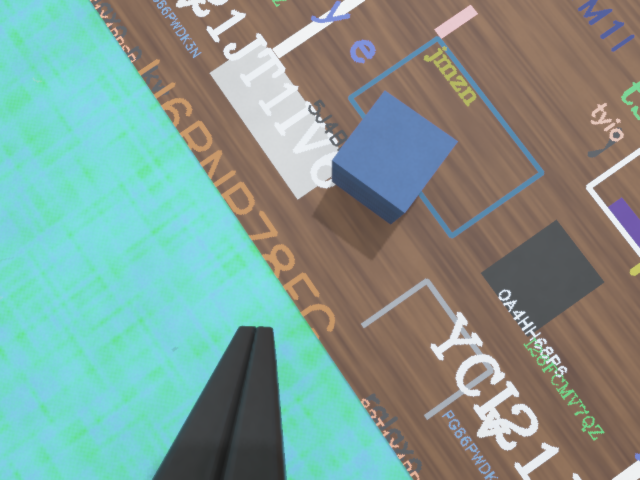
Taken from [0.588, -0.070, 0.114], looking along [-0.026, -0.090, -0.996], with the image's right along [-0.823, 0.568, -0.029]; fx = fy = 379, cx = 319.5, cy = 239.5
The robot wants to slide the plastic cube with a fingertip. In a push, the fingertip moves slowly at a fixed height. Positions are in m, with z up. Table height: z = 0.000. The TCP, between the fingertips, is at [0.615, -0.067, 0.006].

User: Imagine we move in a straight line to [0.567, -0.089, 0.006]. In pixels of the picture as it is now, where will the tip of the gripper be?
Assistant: [351, 178]

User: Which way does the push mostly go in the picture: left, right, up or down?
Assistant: up

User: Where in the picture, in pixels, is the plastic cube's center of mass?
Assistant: [387, 163]

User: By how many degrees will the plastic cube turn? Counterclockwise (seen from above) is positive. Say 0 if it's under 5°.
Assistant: -15
